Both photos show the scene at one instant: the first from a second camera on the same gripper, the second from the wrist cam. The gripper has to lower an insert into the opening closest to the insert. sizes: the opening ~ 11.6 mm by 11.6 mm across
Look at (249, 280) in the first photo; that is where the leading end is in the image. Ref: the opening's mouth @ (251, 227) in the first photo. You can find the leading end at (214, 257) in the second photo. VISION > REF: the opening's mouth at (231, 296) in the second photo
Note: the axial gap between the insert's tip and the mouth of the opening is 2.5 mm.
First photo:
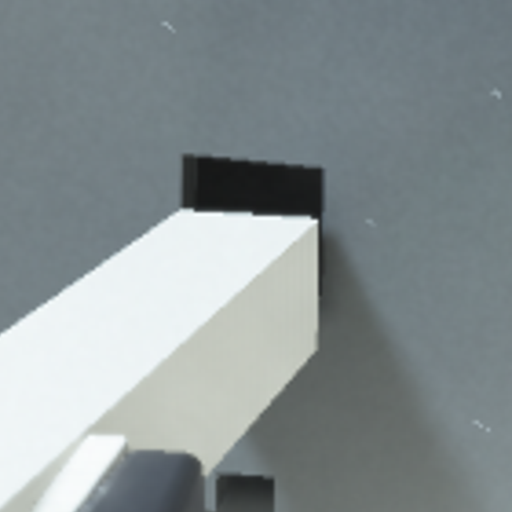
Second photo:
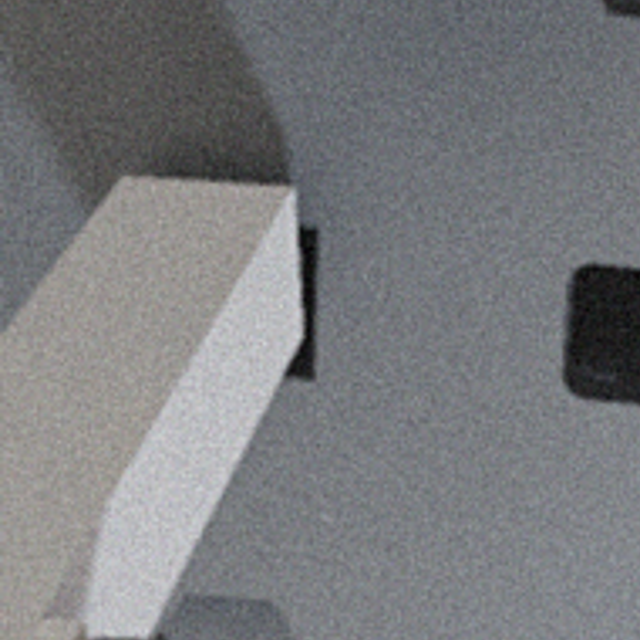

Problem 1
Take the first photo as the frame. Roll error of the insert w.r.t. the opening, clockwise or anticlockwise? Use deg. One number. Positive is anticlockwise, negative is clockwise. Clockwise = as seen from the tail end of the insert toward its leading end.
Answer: +2
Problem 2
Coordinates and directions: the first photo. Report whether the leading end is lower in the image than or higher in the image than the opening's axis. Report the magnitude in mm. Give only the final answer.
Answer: lower, 3.8 mm
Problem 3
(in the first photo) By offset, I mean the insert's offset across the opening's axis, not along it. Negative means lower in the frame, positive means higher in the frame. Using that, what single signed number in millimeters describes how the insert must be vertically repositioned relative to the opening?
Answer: +3.8 mm
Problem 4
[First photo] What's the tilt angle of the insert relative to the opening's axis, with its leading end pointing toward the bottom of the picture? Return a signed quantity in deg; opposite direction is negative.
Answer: +6
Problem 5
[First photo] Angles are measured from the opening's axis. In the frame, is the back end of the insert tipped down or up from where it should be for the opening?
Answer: up
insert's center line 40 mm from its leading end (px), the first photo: (74, 437)
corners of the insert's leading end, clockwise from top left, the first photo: (180, 210), (319, 219), (316, 348), (179, 341)
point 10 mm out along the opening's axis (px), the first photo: (217, 268)
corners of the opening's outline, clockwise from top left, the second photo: (147, 210), (316, 228), (313, 379), (148, 363)
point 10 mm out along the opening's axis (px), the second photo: (190, 349)
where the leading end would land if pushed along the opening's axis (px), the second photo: (224, 245)
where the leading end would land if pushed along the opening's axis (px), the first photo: (257, 270)
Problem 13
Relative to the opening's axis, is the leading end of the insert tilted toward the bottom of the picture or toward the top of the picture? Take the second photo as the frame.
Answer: up
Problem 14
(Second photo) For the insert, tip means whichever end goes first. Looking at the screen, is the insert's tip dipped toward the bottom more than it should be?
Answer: No
